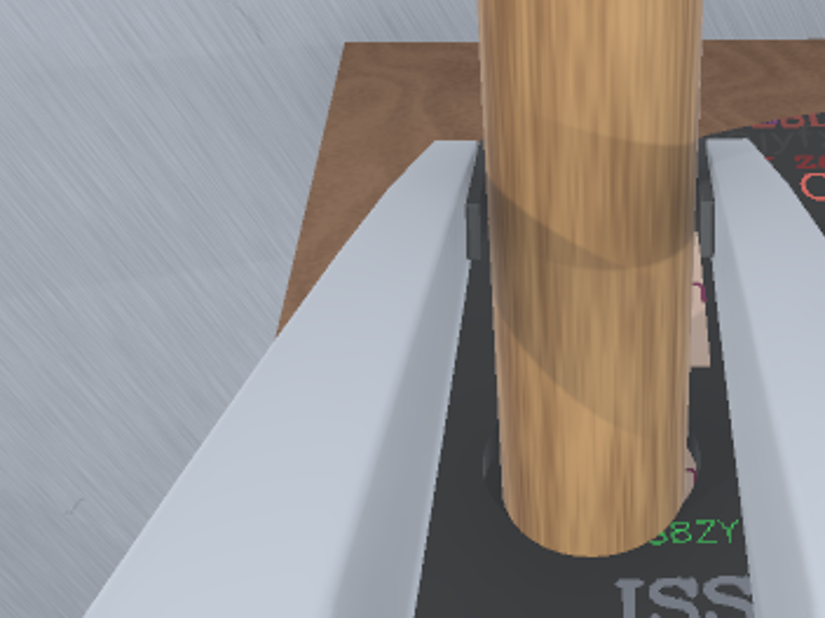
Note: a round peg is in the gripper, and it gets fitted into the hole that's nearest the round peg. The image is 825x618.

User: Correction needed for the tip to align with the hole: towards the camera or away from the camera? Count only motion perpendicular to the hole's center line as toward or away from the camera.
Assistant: Away
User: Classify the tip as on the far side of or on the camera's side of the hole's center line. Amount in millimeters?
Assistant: 3.5 mm to the camera's side
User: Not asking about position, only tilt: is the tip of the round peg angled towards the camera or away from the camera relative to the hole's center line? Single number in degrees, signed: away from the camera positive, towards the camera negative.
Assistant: 1
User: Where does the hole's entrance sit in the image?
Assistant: (591,457)
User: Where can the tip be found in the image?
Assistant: (594,483)
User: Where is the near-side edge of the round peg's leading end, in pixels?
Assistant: (595,556)
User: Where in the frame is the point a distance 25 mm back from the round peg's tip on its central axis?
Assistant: (592,278)
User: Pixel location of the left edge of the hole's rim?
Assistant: (482,460)
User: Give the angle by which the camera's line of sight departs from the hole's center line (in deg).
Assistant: 44
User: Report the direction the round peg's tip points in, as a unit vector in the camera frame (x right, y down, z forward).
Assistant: [-0.04, 0.83, 0.55]
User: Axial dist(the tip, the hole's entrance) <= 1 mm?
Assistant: Yes
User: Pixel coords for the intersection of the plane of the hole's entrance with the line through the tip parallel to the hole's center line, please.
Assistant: (594,485)
